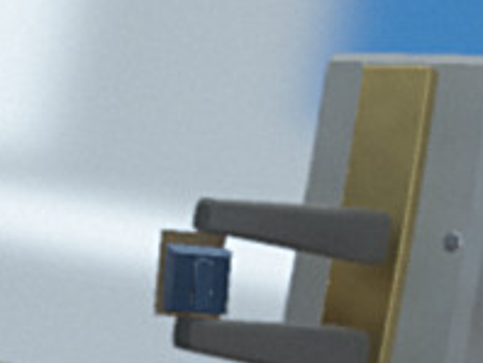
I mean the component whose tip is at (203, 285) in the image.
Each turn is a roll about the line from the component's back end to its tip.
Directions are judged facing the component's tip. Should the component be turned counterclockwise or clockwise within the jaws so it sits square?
clockwise
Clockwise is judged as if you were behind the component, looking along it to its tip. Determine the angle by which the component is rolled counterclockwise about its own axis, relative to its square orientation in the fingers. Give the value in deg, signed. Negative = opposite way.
-5
